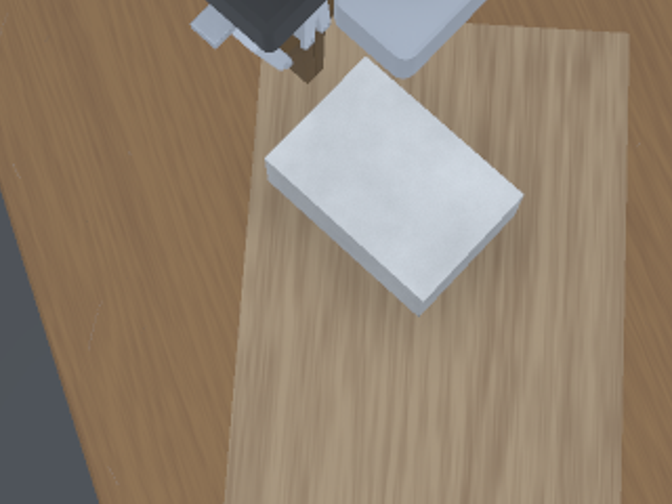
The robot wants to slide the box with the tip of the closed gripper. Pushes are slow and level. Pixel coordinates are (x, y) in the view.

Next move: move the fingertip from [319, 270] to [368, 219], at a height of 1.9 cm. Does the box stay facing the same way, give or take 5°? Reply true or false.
true
